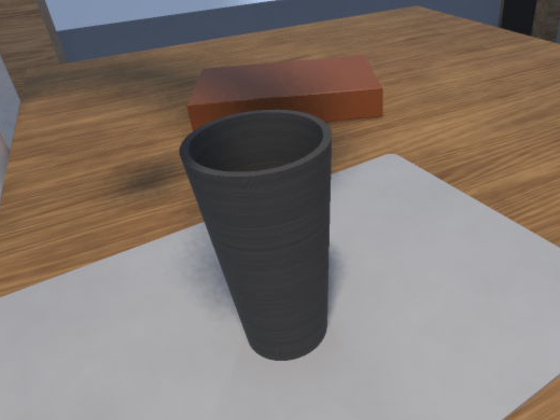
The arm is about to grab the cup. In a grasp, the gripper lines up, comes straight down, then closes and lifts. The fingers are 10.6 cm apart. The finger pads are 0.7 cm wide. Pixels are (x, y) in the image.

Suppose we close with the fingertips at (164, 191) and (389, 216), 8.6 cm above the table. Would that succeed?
Yes
